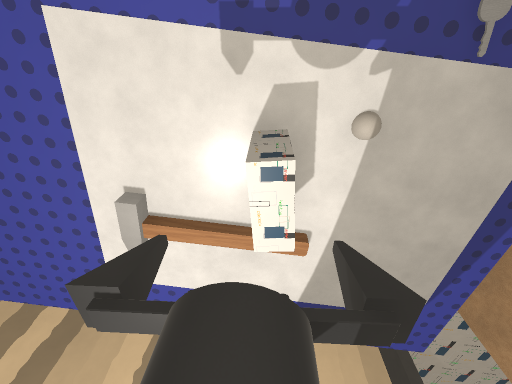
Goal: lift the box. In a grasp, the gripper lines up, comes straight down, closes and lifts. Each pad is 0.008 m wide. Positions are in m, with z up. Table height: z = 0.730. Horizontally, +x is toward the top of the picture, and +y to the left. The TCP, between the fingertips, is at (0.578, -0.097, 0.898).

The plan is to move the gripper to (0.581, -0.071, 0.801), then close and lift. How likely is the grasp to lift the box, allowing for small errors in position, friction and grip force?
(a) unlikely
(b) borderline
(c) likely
a

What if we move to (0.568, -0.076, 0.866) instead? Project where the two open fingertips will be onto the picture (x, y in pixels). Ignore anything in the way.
(158, 221) and (292, 225)

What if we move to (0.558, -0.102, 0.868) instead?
(193, 234) and (327, 238)

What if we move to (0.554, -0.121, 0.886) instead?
(212, 257) and (359, 262)

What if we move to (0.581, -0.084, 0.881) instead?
(158, 219) and (308, 224)
